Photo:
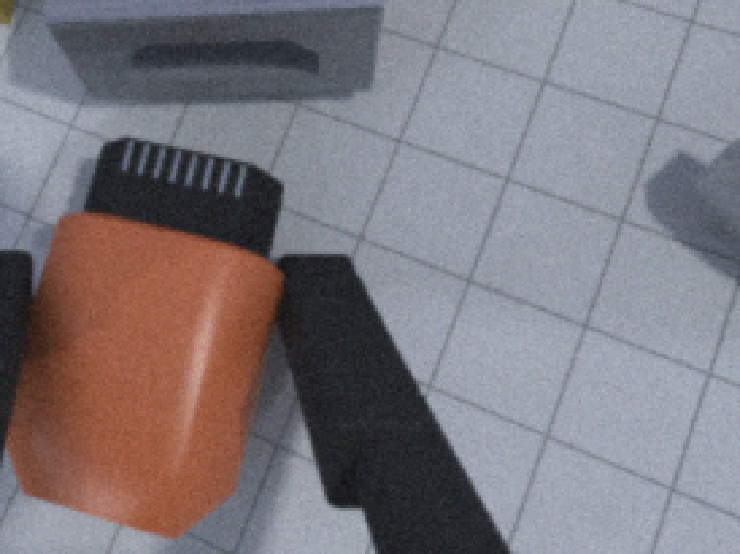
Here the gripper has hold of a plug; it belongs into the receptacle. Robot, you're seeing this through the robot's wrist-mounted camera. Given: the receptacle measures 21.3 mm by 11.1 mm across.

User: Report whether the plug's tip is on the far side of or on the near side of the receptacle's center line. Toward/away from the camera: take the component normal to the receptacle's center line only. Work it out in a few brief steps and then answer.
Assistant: Tip at (192,165), receptacle at (219,61)
Gap along the axis ≈ 10.1 mm
Pushed straight in, it lands at (192,81)
Its miss has a component of 19.6 px to the far side
Scale that way ≈ 3.14 px/mm
Offset = 19.6 / 3.14 = 6.2 mm
=> far side

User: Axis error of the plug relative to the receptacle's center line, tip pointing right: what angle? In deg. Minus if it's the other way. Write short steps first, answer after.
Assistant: Tip at (192,165)
30 mm back along its center line: (121,429)
If it were straight, that would be at (189,441)
The difference has a component of 68.1 px left
At about 9.56 px/mm, that's 68.1 / 9.56 = 7.1 mm
Its back end leans asin(7.1 / 30) = 14° that way, so its tip points right
=> 14

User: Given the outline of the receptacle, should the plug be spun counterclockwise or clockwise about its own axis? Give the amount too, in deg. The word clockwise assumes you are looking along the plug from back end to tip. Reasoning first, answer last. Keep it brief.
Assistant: Across its tip, its midline runs from (104,145) to (283,185)
Matched to the receptacle, that would run from (104,147) to (283,184)
So it's rolled about 2° clockwise
=> counterclockwise, 2°

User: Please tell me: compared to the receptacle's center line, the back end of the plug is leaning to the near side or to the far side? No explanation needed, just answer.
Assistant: near side
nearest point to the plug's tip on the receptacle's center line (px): (219,149)
